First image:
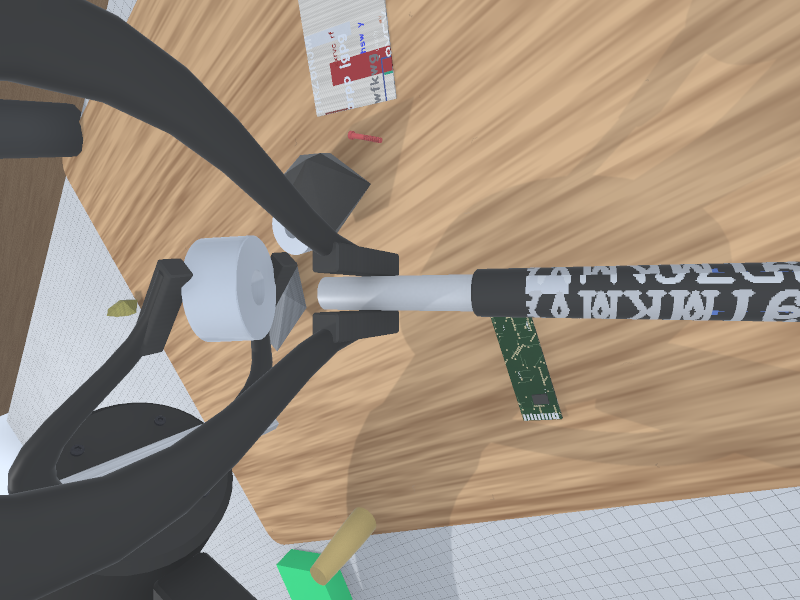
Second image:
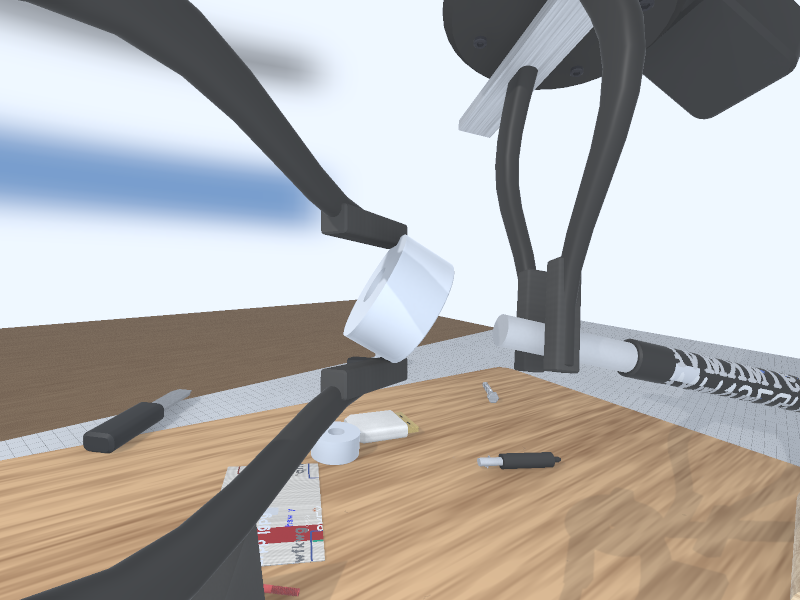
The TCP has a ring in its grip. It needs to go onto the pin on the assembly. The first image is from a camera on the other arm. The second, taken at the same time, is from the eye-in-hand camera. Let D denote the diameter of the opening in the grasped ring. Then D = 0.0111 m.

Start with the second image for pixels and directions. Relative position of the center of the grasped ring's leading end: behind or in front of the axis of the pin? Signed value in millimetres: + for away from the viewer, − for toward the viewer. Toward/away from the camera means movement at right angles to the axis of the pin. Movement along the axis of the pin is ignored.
+1.8
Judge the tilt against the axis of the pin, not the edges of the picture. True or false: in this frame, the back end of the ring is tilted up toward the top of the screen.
True
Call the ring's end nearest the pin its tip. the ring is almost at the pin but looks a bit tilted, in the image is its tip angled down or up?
its tip is angled down.
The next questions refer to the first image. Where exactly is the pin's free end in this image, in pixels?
(326, 293)
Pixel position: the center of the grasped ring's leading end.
(258, 287)
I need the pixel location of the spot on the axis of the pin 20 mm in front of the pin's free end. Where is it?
(269, 293)
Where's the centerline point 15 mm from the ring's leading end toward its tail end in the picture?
(211, 290)
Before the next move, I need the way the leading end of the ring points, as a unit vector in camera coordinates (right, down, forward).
[1.00, -0.05, -0.06]
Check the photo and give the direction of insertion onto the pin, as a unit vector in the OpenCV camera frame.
[0.93, 0.00, -0.37]
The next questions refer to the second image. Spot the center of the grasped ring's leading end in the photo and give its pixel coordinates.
(420, 312)
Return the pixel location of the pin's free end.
(500, 330)
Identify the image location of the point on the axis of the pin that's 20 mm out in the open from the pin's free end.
(435, 316)
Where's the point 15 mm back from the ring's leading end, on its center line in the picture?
(375, 285)
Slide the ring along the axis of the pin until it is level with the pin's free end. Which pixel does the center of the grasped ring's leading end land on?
(497, 329)
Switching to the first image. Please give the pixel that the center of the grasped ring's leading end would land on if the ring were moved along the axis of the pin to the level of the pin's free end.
(325, 287)
